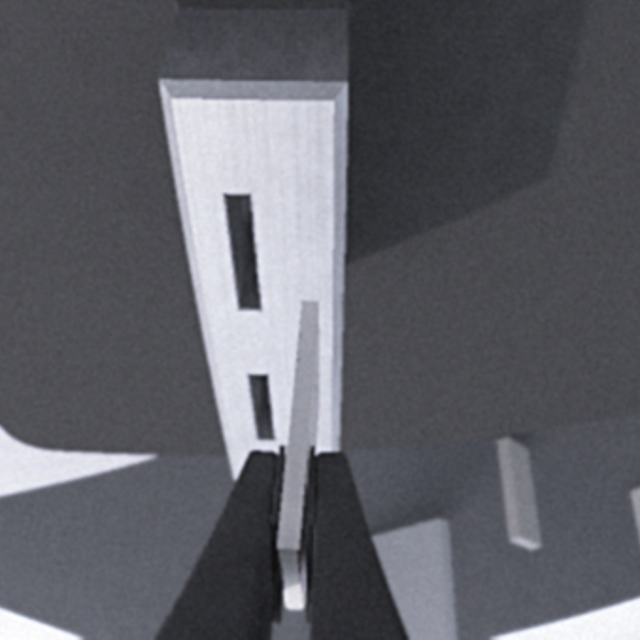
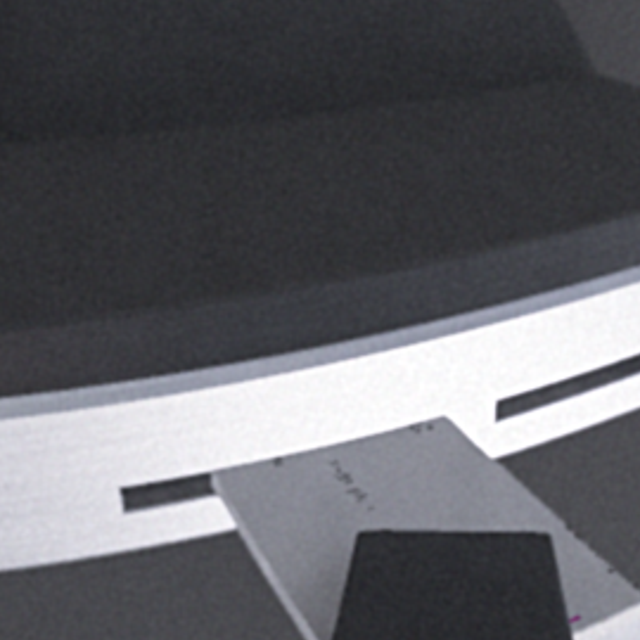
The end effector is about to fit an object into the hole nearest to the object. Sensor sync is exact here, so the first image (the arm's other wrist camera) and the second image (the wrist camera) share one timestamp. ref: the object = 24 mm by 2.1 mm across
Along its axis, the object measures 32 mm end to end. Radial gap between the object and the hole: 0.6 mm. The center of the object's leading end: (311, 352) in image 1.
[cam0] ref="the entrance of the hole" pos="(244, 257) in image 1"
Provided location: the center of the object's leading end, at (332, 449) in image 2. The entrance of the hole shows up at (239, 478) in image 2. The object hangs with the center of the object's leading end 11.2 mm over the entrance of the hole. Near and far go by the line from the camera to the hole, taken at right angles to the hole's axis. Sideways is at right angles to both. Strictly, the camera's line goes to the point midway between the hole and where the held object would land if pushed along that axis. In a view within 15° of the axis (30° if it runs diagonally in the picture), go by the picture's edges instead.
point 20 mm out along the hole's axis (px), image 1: (231, 385)
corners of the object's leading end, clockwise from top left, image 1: (301, 299), (319, 299), (320, 396), (305, 395)
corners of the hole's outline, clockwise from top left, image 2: (120, 488), (348, 440), (349, 464), (124, 513)
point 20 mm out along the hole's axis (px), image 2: (317, 589)
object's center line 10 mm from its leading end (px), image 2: (380, 508)
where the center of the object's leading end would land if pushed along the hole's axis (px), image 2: (287, 396)
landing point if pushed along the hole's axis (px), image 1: (313, 285)

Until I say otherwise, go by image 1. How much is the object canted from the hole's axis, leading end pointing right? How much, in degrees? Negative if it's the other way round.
3

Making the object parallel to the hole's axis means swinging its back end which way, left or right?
right

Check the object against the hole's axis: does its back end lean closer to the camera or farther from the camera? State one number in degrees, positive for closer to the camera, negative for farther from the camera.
0

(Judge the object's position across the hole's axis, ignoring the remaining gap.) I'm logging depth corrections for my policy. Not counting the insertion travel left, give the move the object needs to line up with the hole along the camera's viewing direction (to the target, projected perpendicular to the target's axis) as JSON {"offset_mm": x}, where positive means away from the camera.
{"offset_mm": -5.2}

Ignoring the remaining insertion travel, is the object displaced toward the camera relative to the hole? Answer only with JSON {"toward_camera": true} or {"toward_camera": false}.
{"toward_camera": false}

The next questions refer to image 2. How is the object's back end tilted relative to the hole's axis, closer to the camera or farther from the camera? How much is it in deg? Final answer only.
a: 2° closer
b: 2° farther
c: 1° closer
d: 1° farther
b

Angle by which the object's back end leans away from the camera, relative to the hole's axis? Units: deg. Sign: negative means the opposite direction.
2

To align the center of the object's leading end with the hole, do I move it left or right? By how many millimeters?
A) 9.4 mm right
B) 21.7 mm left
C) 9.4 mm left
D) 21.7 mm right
C
